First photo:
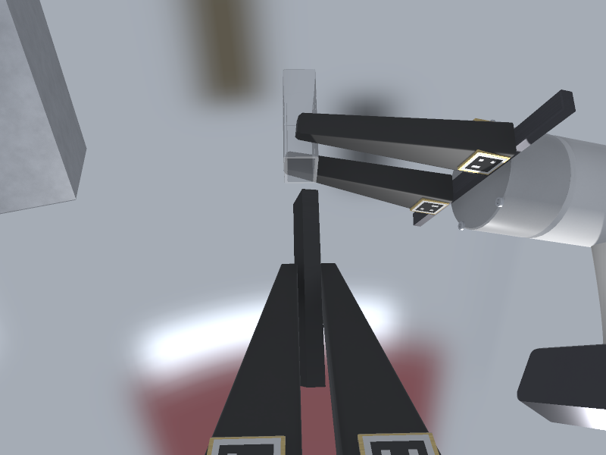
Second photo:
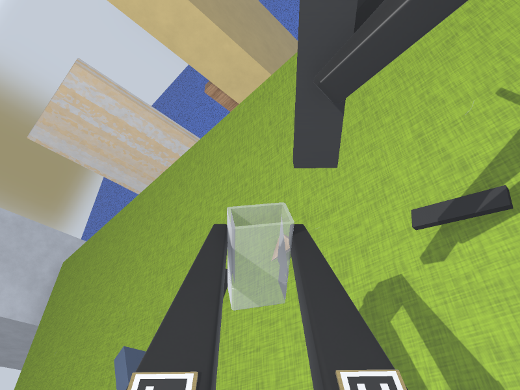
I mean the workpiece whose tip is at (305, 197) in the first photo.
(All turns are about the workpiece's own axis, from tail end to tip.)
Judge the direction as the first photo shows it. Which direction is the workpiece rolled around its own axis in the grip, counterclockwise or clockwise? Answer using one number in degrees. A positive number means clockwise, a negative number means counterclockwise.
+12
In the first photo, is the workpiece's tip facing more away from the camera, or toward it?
Away
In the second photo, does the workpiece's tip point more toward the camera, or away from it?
Away
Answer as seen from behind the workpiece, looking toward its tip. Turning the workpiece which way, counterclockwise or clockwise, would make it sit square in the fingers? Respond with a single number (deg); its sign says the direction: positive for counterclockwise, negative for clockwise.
+12
